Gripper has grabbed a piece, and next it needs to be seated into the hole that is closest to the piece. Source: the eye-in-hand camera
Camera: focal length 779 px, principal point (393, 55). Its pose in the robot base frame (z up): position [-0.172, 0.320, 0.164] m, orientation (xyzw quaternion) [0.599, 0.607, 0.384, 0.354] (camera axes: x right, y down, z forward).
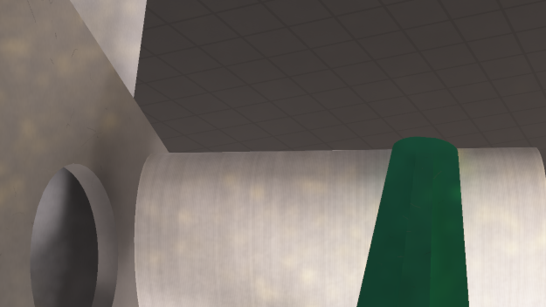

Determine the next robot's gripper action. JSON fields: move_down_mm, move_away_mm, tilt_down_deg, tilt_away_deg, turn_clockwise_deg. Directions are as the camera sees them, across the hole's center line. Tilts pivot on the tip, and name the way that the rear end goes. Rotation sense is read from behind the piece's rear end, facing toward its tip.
{"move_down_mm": 0.7, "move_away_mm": -8.3, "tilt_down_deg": 0, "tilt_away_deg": 1, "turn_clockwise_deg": -46}
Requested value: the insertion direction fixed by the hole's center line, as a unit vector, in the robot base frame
[0.00, -1.00, 0.00]
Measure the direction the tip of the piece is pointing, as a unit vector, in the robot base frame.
[0.02, -1.00, -0.01]
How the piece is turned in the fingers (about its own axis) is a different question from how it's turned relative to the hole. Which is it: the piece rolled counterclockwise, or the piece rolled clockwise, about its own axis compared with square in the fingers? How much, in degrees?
0 degrees
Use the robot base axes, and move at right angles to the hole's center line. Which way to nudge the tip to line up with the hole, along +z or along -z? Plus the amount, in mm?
2.6 mm +z
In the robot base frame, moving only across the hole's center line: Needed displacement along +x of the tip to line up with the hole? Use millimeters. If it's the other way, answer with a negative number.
-8.0
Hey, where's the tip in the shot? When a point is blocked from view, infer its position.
(157, 253)
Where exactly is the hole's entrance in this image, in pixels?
(80, 258)
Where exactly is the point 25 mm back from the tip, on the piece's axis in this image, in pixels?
(291, 250)
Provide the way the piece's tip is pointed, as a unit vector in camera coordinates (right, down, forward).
[-1.00, 0.01, -0.02]
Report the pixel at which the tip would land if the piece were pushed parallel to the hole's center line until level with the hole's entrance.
(96, 254)
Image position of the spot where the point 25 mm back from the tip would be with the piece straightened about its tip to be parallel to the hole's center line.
(291, 250)
